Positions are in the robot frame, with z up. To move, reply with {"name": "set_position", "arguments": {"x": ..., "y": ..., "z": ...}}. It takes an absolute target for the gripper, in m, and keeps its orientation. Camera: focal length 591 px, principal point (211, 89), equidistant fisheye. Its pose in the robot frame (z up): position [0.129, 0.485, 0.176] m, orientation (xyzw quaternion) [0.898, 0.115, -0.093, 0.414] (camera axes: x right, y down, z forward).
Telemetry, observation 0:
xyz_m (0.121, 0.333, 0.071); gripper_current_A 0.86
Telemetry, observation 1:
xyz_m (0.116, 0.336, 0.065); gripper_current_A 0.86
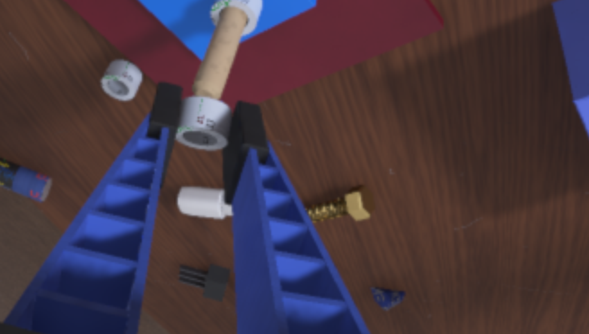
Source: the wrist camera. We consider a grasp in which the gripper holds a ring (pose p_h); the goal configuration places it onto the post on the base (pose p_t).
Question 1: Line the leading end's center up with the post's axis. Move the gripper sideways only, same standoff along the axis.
{"name": "set_position", "arguments": {"x": 0.114, "y": 0.337, "z": 0.065}}

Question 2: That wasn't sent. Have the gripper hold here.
{"name": "set_position", "arguments": {"x": 0.116, "y": 0.336, "z": 0.065}}
